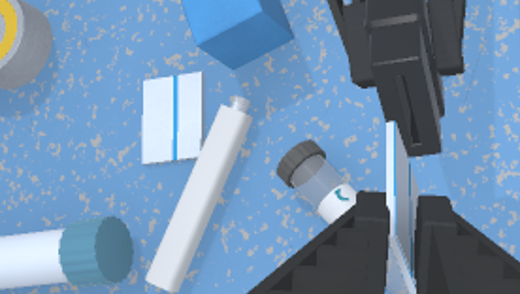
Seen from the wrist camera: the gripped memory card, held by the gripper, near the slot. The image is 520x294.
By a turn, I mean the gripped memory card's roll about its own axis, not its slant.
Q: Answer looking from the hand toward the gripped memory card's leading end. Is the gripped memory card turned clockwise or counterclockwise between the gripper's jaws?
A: counterclockwise

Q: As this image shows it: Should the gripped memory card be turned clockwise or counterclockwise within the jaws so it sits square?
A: clockwise

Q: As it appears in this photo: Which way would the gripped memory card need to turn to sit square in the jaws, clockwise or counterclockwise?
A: clockwise
